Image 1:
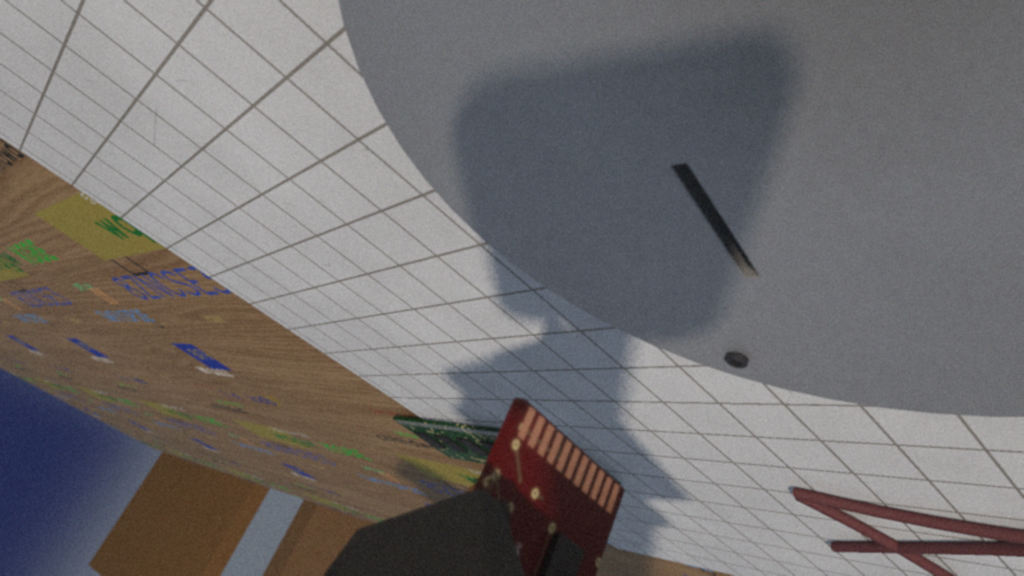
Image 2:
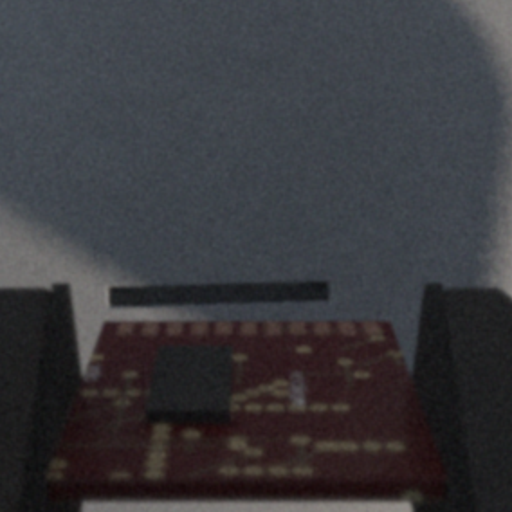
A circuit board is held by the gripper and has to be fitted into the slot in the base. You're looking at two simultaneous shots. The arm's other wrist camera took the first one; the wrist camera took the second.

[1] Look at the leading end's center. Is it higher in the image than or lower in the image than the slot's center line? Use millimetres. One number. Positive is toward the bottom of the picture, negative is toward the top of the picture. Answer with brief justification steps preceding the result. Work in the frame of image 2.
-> Leading end at (247, 329), slot at (218, 294)
Gap along the axis ≈ 36.1 mm
Pushed straight in, it lands at (247, 233)
Its miss has a component of 61.4 px toward the top of the picture
Scale that way ≈ 8.85 px/mm
Offset = 61.4 / 8.85 = 6.9 mm
Answer: -6.9
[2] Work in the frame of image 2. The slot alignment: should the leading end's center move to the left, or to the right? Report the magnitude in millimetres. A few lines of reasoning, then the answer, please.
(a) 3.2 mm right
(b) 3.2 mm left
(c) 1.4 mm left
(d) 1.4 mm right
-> Leading end at (247, 329), slot at (218, 294)
Gap along the axis ≈ 36.1 mm
Pushed straight in, it lands at (247, 233)
Its miss has a component of 29.4 px to the right
Scale that way ≈ 9.08 px/mm
Offset = 29.4 / 9.08 = 3.2 mm
Answer: b
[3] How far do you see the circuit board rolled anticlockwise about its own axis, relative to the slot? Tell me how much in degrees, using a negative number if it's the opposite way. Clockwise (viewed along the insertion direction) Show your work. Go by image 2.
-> Across its leading end, its midline runs from (104, 329) to (390, 329)
Matched to the slot, that would run from (104, 333) to (390, 325)
So it's rolled about 2° clockwise
Answer: -2
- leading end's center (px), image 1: (574, 445)
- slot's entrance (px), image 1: (717, 225)
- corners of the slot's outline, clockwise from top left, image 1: (670, 166), (686, 163), (759, 277), (744, 277)
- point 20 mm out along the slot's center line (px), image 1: (675, 348)
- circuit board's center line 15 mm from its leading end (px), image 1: (526, 568)
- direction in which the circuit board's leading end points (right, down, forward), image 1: [0.39, -0.81, 0.44]
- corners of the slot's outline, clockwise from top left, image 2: (107, 287), (328, 281), (328, 301), (108, 307)
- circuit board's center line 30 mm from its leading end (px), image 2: (246, 471)
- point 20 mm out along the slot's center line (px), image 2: (213, 349)
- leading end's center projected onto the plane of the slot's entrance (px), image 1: (663, 214)
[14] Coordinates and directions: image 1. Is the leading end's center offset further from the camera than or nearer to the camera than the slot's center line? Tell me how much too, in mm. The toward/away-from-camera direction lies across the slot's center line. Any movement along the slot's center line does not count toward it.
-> further, 1.5 mm
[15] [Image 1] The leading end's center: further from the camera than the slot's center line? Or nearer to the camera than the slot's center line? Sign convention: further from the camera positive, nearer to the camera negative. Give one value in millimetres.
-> 1.5
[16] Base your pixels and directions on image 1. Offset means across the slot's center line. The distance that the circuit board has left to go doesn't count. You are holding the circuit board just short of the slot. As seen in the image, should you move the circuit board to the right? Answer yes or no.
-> Yes
